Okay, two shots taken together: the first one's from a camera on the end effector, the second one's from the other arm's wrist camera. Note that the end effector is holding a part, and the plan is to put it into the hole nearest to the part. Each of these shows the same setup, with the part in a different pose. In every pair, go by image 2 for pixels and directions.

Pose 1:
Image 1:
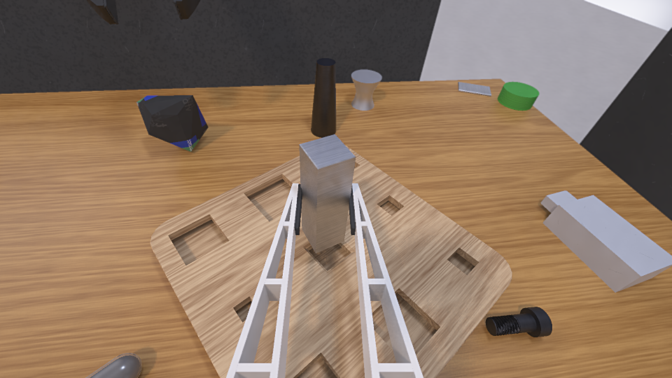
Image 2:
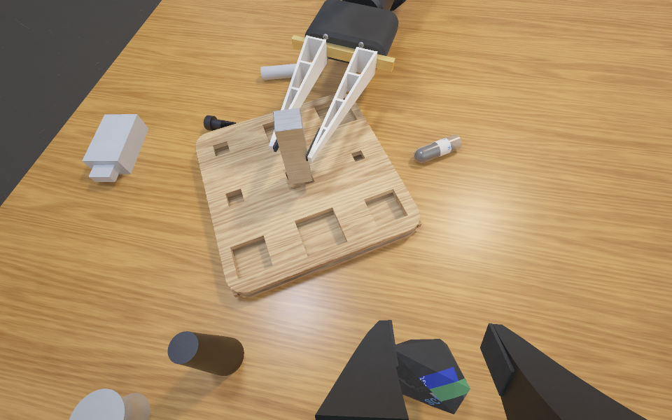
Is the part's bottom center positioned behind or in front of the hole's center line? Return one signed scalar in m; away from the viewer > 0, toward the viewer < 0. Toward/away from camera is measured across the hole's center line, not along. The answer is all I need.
-0.0051
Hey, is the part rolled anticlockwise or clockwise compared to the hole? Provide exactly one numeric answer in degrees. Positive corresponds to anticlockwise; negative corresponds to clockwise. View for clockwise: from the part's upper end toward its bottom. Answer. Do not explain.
-13
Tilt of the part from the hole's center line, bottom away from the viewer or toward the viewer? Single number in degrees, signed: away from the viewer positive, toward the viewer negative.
0
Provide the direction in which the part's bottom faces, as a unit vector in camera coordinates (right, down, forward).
[0.03, 0.47, 0.88]
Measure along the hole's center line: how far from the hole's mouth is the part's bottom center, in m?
0.0098 m

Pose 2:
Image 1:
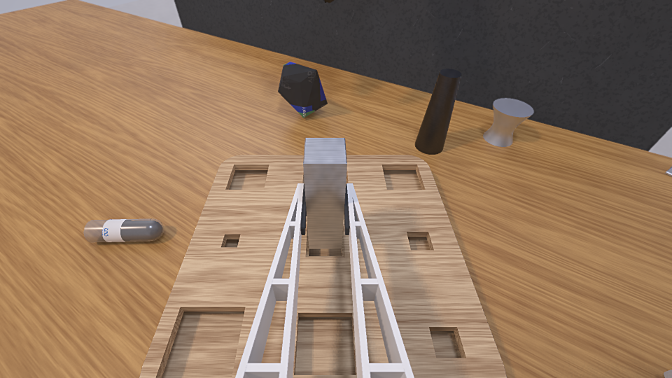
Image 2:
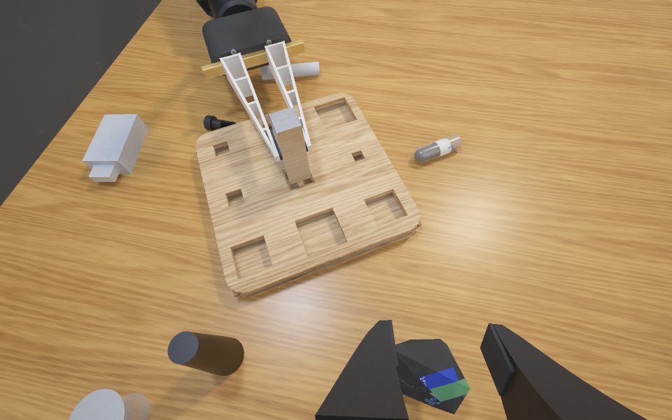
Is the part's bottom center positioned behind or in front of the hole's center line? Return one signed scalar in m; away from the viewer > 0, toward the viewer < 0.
0.0000
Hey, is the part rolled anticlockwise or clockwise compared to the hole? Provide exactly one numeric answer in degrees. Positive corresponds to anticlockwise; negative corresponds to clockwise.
0
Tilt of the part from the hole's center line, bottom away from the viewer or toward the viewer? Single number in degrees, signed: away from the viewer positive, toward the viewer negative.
0
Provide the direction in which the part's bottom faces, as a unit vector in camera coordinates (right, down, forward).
[0.03, 0.47, 0.88]
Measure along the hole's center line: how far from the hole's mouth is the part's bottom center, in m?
0.0049 m
